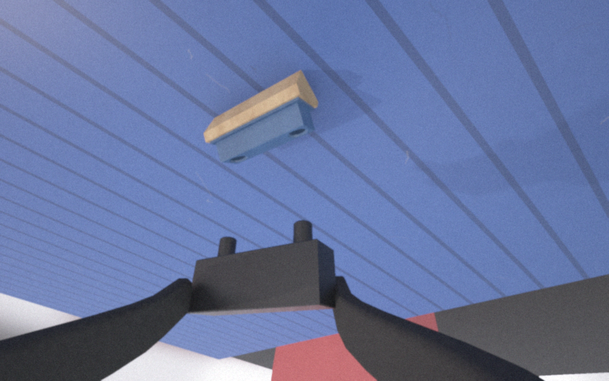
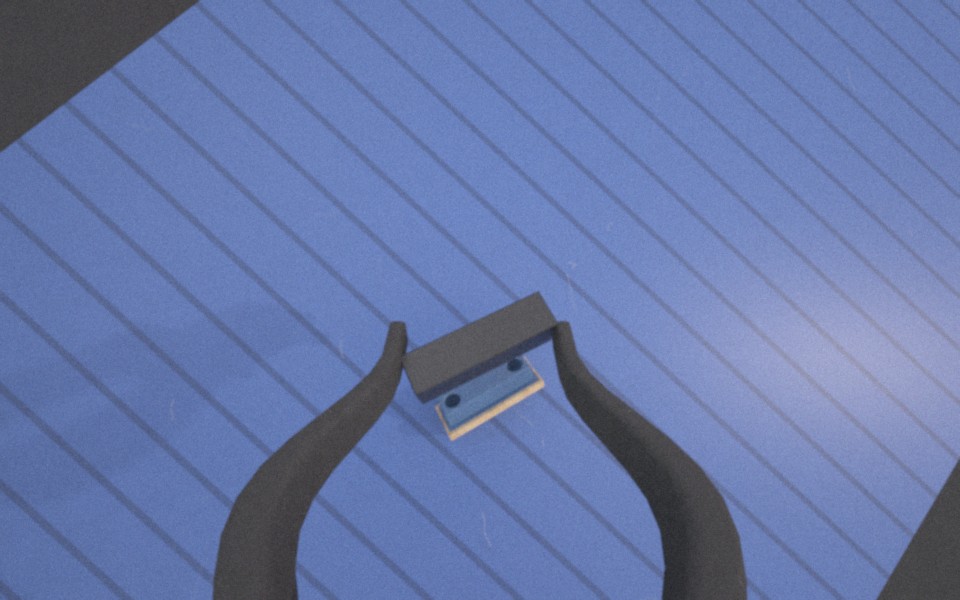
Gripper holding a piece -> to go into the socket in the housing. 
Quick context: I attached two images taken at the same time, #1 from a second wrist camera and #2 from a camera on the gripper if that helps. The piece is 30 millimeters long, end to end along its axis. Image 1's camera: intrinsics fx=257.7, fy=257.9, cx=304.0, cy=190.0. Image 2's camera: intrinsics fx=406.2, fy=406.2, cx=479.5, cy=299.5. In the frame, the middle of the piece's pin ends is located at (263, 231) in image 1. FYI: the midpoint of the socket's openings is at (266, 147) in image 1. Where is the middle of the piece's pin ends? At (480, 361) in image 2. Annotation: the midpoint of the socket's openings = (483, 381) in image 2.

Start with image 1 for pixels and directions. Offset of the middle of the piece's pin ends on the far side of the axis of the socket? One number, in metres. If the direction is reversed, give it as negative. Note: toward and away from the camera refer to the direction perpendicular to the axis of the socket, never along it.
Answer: -0.0177
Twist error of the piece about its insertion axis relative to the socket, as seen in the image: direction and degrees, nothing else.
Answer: clockwise 2°
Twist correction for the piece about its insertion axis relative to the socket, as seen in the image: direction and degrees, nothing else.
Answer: counterclockwise 2°
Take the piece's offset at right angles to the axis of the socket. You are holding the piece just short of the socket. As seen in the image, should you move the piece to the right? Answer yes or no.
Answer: Yes
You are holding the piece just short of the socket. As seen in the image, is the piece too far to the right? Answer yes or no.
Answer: No
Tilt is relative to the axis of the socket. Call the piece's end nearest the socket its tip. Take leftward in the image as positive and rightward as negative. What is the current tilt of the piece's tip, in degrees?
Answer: -16°
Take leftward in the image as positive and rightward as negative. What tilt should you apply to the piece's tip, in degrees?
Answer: 16°
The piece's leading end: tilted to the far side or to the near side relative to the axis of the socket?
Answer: Far side
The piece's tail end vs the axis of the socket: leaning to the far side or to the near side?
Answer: Near side
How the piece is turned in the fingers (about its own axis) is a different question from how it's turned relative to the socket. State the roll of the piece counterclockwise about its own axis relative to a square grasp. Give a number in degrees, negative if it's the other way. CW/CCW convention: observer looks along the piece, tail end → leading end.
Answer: 27
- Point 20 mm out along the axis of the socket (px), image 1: (276, 185)
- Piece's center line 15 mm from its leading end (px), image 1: (260, 268)
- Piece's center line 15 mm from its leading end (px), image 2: (480, 351)
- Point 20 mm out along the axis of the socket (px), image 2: (473, 358)
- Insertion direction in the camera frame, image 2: [0.25, 0.70, 0.67]
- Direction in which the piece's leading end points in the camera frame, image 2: [0.00, 0.39, 0.92]
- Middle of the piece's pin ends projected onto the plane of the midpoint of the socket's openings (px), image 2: (500, 411)
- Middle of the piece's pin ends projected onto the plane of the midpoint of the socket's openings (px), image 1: (240, 140)
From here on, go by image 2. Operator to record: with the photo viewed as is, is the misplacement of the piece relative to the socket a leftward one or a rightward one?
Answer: Rightward
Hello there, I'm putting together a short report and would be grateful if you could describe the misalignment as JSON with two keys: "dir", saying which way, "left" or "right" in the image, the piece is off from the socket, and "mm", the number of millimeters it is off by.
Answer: {"dir": "right", "mm": 2.2}
